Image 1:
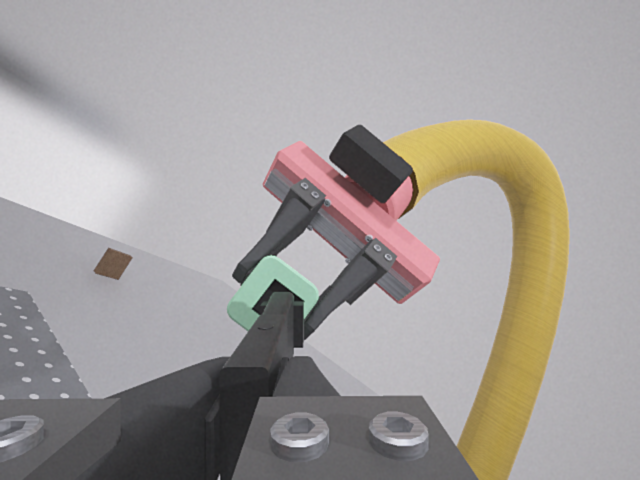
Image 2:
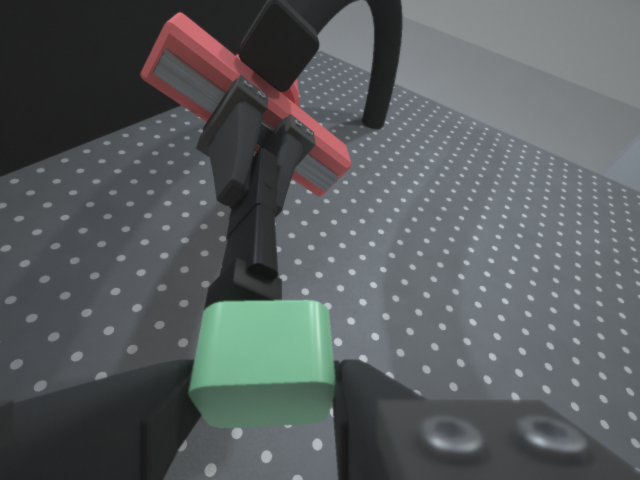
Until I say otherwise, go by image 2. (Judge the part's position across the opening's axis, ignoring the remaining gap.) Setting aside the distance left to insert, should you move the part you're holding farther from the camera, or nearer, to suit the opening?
Nearer
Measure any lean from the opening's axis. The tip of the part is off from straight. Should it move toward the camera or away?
away
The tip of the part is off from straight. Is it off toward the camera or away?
toward
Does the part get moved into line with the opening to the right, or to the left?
right
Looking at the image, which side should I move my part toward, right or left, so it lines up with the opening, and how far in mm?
Right, 5.3 mm
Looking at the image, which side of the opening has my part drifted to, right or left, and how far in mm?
Left, 5.3 mm
